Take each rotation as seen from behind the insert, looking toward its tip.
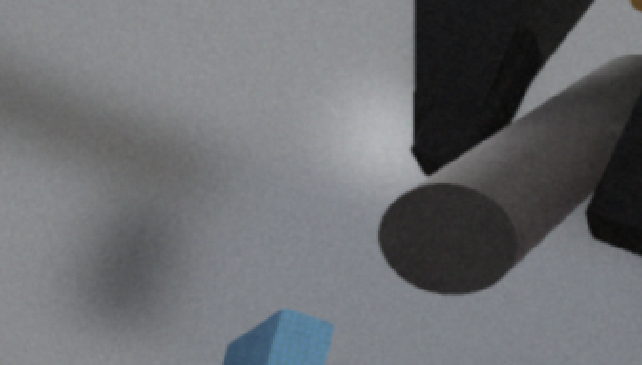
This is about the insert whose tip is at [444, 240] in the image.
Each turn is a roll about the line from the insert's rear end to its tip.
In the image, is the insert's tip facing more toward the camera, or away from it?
toward
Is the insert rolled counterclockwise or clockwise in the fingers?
clockwise
